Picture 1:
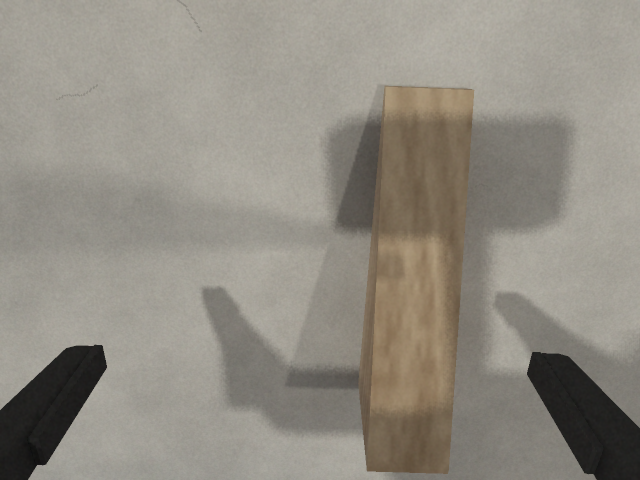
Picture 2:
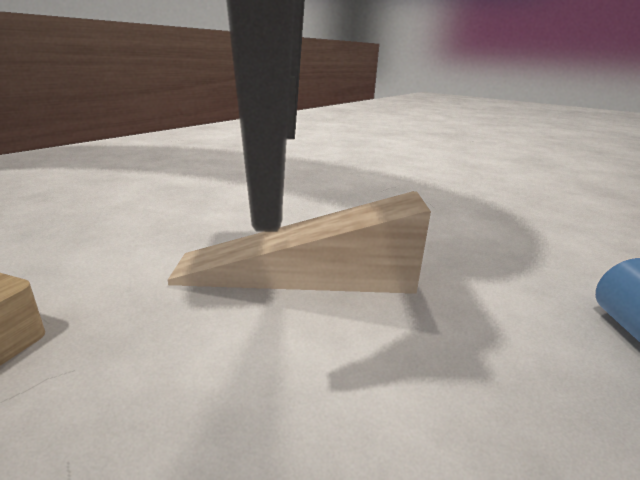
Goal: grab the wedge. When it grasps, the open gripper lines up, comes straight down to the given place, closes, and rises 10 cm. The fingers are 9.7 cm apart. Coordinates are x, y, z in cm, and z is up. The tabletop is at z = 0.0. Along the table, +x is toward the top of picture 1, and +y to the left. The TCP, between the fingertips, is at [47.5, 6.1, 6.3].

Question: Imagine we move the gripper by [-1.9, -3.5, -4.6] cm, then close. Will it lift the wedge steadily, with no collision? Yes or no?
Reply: Yes

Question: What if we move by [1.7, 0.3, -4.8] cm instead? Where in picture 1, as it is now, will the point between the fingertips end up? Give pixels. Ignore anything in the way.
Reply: [309, 213]
